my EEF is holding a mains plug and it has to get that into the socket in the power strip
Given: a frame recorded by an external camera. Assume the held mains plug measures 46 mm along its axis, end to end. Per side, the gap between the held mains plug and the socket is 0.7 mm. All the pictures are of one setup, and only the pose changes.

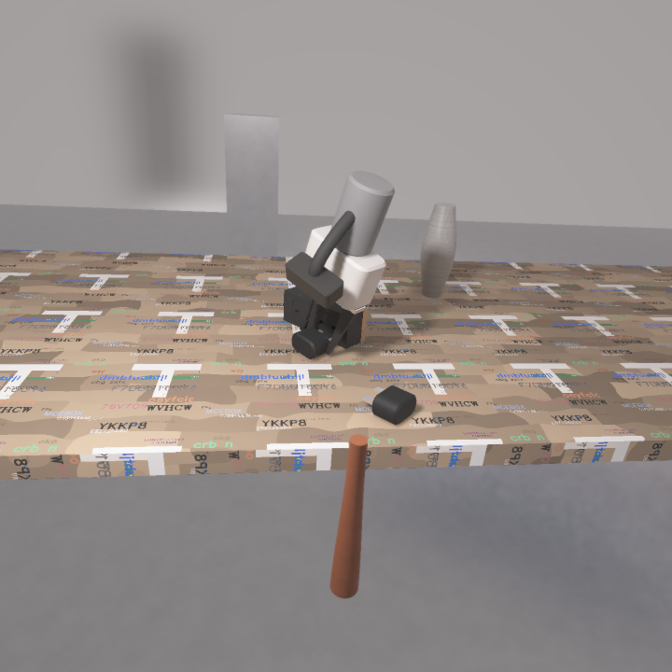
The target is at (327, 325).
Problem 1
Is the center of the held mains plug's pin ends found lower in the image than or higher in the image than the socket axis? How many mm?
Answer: 13 mm lower
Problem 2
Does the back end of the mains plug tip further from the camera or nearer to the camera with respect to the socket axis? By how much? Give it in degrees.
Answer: 0 degrees
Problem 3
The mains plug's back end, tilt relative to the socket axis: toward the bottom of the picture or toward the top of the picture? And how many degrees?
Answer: 0 degrees
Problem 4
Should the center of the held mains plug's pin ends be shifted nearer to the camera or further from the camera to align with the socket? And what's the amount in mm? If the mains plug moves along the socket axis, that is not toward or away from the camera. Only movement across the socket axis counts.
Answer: 6 mm further
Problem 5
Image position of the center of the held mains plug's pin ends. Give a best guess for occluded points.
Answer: (327, 335)
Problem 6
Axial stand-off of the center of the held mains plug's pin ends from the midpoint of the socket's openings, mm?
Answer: 12 mm

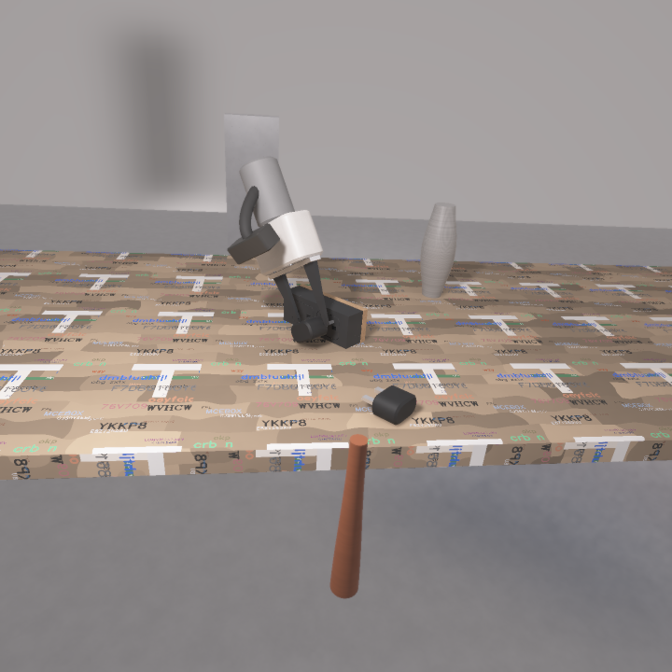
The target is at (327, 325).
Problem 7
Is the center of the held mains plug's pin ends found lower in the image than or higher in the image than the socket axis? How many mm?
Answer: 3 mm higher
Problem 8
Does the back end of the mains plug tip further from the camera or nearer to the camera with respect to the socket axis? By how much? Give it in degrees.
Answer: 3 degrees further
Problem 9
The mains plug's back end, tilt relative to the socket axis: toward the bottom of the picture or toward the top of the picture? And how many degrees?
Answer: 2 degrees up
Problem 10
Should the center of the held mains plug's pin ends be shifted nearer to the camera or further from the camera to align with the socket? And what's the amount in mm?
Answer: 2 mm further
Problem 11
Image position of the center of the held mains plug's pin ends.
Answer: (327, 323)
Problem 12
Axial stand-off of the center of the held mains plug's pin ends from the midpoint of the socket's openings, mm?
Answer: 1 mm

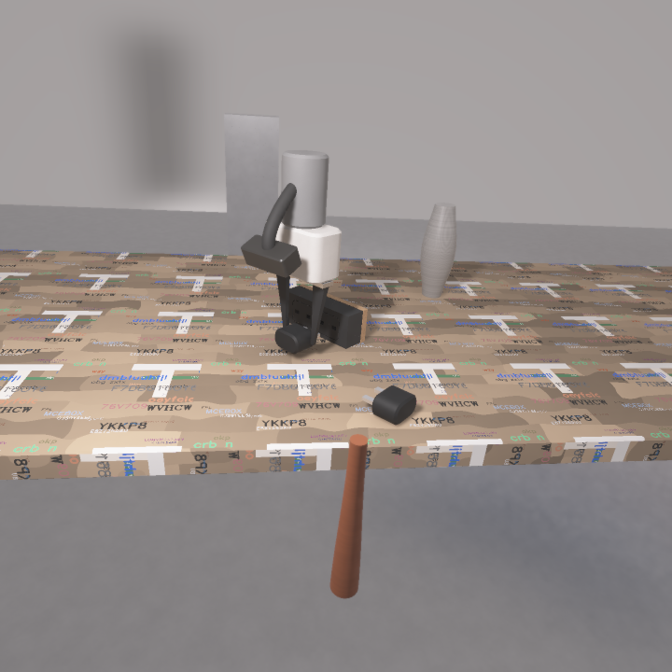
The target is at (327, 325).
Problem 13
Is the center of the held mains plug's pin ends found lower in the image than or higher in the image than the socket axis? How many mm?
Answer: 0 mm
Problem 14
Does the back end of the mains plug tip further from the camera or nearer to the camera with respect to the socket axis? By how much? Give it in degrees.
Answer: 0 degrees
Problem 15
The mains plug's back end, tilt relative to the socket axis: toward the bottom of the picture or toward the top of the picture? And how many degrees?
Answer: 0 degrees
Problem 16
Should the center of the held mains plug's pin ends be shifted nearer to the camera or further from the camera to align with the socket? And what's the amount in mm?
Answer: 1 mm further
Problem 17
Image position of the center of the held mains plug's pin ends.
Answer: (312, 331)
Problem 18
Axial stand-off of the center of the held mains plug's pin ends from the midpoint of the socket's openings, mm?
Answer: 29 mm

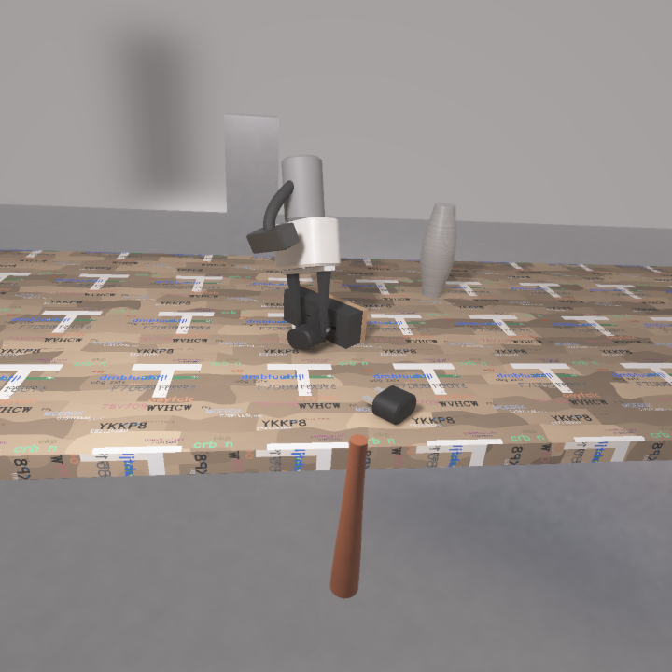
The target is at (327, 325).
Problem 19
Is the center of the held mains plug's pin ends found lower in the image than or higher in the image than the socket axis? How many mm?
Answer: 2 mm lower
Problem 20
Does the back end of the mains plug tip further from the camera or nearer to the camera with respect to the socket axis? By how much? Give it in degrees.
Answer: 2 degrees nearer
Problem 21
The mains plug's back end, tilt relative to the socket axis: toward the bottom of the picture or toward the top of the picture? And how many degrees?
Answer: 2 degrees down
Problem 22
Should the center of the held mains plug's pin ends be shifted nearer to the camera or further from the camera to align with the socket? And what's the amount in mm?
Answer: 1 mm nearer
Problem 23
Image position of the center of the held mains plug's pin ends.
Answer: (322, 328)
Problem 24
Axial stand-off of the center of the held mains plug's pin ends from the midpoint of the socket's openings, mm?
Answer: 10 mm

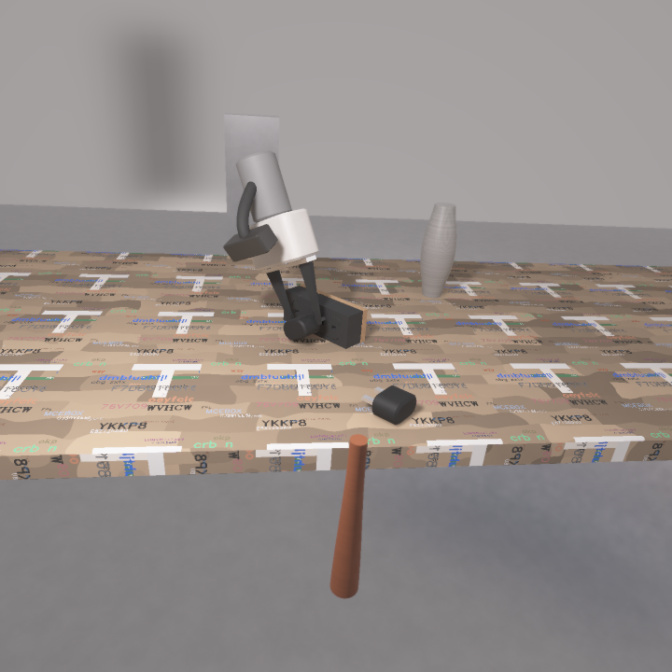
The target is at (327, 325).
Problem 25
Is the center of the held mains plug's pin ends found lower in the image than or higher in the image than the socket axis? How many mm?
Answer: 12 mm higher
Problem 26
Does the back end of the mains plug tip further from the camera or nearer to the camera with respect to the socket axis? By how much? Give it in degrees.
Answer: 1 degree nearer
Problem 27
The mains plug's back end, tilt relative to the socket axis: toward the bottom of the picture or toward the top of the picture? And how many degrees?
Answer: 3 degrees down
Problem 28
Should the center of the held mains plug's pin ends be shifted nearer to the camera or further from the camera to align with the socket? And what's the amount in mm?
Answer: 13 mm nearer
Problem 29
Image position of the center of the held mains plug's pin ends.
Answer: (317, 319)
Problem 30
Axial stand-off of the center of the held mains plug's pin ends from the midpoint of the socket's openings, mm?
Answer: 1 mm

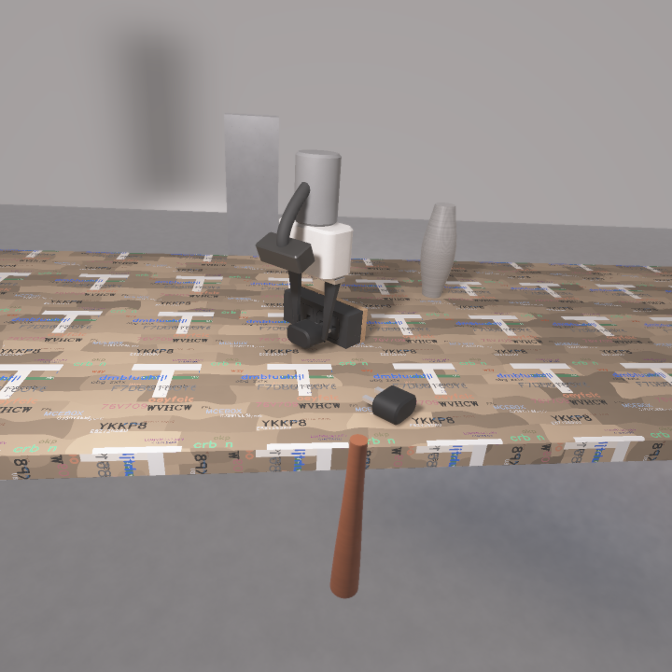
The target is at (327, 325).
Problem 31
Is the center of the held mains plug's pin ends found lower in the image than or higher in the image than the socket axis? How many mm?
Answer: 0 mm
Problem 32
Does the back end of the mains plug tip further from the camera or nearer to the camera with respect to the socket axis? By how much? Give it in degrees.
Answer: 0 degrees
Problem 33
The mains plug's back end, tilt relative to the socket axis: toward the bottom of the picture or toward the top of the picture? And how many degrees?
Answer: 0 degrees
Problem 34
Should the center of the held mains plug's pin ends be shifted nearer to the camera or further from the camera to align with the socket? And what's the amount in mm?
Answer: 0 mm
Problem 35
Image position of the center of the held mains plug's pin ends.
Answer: (322, 327)
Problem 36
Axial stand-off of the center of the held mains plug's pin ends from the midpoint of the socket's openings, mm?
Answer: 9 mm

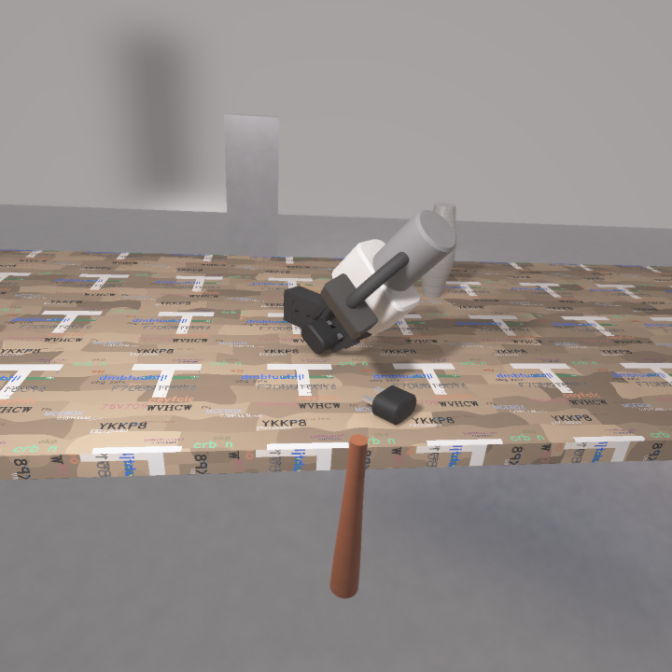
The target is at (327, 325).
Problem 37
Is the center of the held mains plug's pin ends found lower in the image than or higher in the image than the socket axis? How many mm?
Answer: 9 mm lower
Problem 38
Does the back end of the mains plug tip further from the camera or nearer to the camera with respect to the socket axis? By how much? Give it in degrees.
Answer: 2 degrees nearer
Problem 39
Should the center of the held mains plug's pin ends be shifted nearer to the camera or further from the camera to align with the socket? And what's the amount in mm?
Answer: 14 mm further
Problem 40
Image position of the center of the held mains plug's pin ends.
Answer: (335, 329)
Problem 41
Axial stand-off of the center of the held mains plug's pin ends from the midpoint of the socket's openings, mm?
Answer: 2 mm

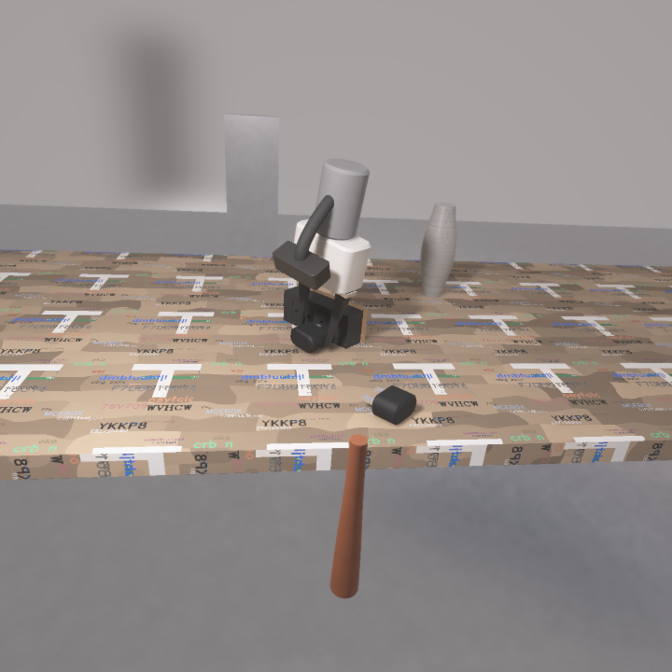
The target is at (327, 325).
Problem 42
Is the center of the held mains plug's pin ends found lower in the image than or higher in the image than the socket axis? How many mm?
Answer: 5 mm lower
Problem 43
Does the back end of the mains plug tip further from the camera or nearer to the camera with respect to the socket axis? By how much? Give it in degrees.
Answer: 1 degree further
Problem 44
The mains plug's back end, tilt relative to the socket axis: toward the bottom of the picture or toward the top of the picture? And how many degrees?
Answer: 2 degrees down
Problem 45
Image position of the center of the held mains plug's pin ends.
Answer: (326, 329)
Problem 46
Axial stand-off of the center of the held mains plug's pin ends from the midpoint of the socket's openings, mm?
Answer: 5 mm
